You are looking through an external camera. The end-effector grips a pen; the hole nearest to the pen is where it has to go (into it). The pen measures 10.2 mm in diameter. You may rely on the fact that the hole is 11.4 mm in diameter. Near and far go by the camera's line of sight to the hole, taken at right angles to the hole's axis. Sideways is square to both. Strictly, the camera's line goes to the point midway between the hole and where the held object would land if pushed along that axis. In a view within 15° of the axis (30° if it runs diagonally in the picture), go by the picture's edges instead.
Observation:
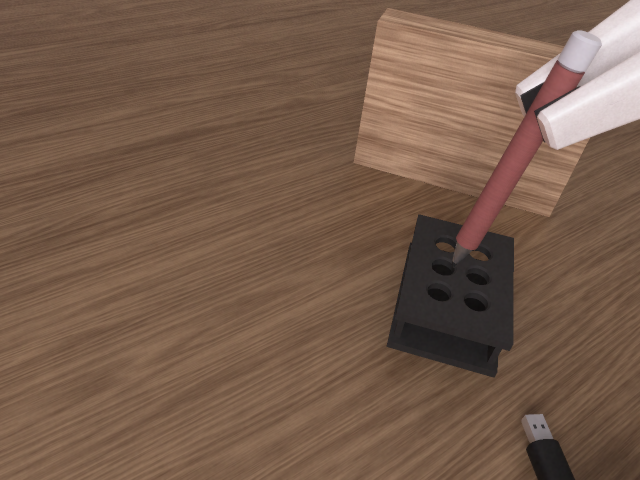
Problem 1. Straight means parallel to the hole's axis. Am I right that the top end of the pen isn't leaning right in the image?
No
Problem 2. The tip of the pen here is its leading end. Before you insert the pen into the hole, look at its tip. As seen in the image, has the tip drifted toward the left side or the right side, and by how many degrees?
The left side, 7.5 degrees
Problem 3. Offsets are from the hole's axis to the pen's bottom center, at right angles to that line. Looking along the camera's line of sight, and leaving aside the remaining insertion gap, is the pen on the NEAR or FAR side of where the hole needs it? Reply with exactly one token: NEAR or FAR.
FAR
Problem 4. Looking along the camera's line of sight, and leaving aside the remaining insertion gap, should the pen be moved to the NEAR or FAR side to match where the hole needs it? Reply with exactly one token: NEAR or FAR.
NEAR
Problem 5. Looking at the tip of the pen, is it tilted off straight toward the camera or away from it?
Toward
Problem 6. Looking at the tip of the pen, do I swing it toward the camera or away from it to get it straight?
Away
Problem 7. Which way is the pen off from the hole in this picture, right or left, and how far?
Right, 1.3 mm
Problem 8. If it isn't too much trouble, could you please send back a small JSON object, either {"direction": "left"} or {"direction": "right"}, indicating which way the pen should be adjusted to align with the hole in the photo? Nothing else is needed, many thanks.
{"direction": "left"}
